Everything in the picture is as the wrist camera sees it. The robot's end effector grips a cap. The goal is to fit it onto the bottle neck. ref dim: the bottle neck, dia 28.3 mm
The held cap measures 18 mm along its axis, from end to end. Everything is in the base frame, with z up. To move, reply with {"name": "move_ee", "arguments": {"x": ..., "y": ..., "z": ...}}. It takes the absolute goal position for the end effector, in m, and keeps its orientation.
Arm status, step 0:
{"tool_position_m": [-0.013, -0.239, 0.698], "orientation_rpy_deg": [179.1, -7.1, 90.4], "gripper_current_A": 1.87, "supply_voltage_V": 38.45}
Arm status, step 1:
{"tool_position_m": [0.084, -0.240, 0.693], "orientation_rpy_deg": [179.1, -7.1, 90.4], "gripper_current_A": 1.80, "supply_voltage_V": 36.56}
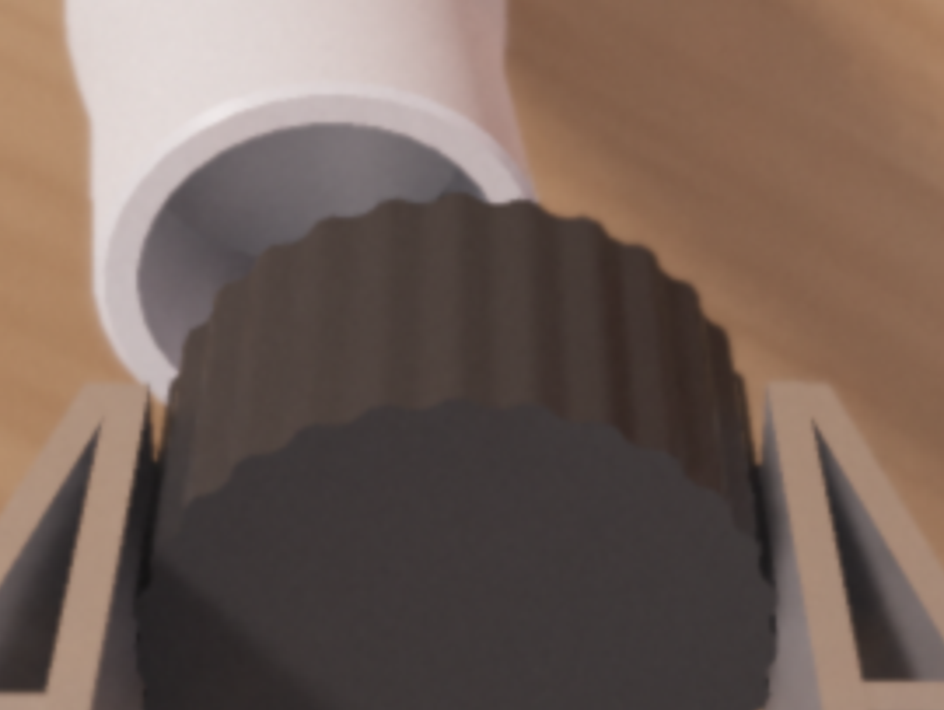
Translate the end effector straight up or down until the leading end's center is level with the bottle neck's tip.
{"name": "move_ee", "arguments": {"x": 0.084, "y": -0.240, "z": 0.676}}
